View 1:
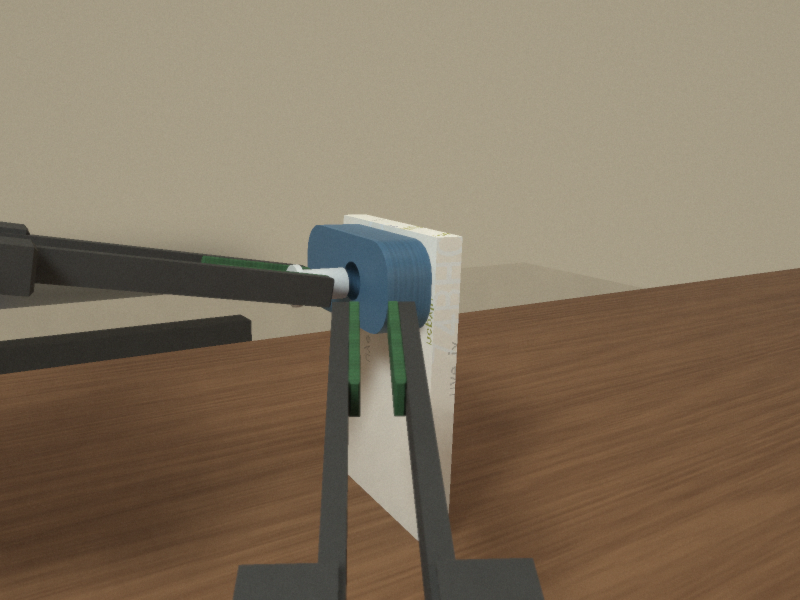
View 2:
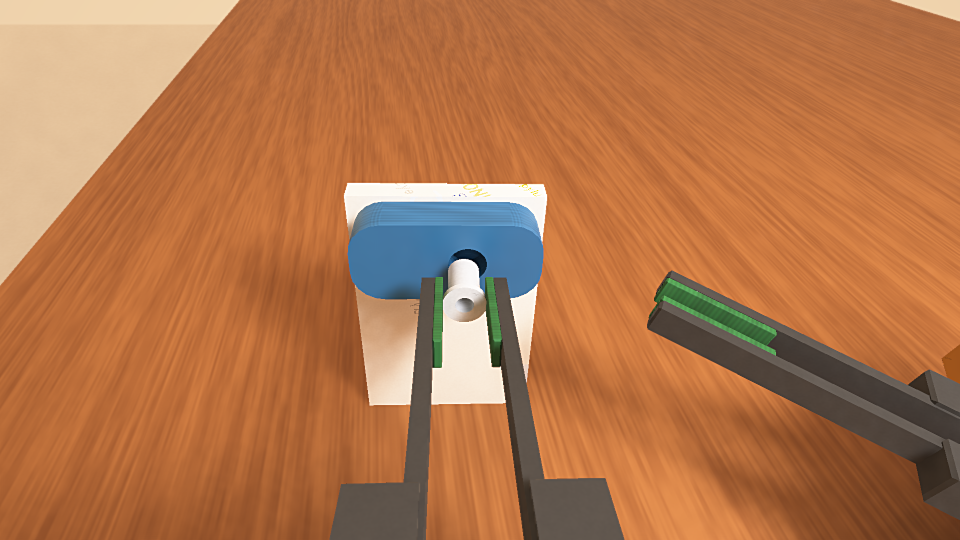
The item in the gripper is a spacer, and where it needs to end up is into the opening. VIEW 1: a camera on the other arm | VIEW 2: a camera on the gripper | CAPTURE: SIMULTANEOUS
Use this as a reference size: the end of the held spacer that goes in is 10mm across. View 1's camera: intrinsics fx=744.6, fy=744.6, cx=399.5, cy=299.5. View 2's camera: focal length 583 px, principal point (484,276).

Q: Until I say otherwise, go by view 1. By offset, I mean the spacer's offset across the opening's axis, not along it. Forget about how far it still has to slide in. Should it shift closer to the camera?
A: Yes
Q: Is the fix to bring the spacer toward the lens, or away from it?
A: Toward the lens, 2 mm.
